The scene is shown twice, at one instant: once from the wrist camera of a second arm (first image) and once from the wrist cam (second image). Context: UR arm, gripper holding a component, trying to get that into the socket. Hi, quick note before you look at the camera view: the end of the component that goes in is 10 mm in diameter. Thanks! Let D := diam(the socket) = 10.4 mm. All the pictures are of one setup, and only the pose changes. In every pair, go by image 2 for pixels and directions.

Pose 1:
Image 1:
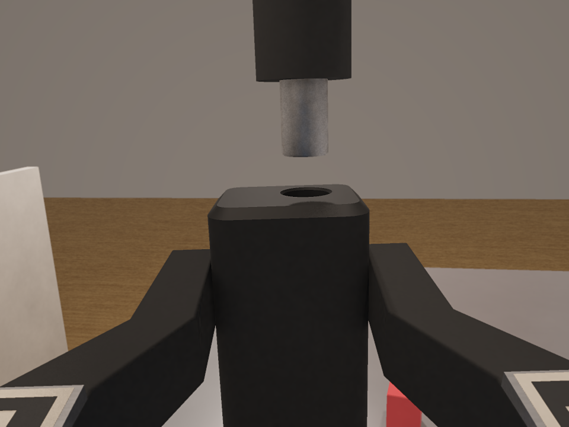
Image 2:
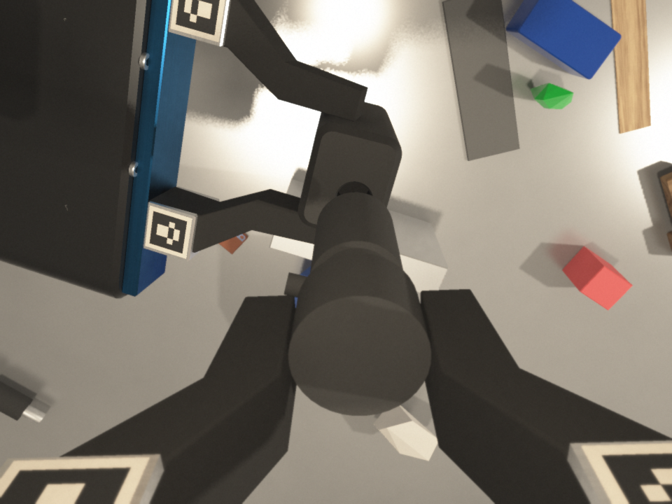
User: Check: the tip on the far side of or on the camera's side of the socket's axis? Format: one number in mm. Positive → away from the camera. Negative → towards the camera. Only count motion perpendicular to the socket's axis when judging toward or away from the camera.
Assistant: 0

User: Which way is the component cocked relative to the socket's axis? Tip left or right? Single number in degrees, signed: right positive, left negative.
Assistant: 0

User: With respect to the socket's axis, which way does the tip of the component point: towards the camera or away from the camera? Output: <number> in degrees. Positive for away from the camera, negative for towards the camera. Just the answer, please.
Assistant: 0
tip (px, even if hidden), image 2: [354, 209]

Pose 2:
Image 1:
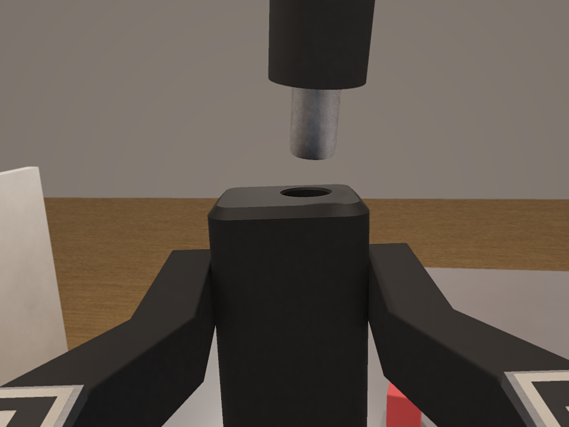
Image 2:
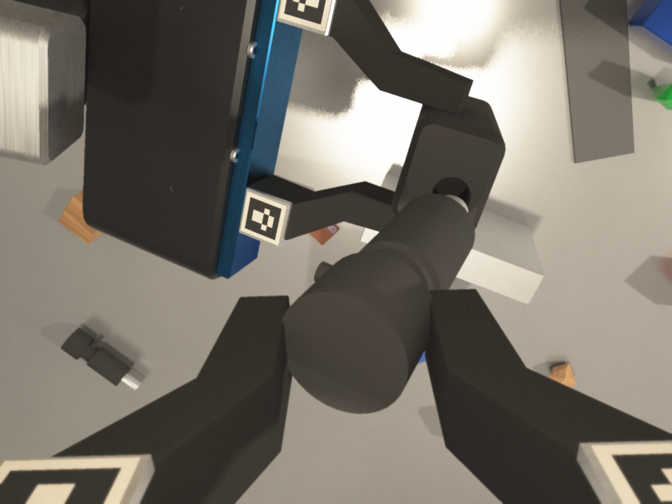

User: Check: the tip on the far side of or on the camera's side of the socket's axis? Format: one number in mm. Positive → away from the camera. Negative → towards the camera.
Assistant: +2

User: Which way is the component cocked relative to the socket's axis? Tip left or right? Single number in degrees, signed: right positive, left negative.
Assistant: +14
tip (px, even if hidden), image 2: [450, 212]

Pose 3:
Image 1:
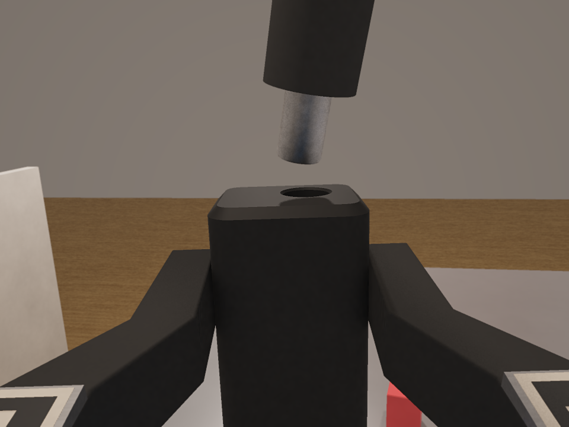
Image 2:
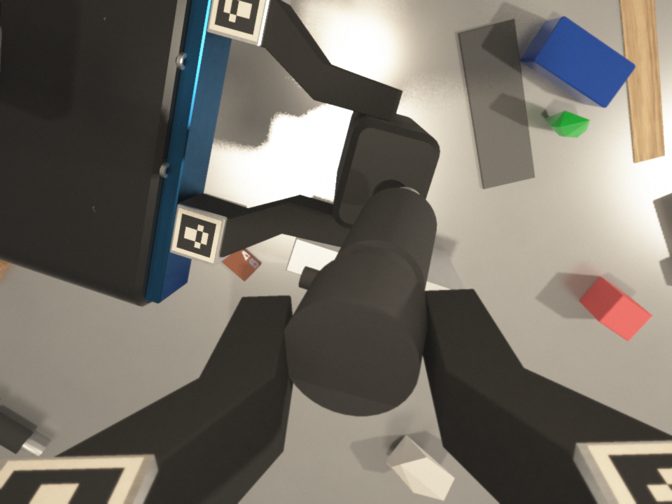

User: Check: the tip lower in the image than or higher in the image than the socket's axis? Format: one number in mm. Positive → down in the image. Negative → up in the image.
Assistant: 0

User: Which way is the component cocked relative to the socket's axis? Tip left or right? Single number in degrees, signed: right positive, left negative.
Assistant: +12

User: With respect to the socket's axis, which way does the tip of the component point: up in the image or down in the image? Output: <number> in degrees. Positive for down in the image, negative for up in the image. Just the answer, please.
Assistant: -7
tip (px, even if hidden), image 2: [405, 203]
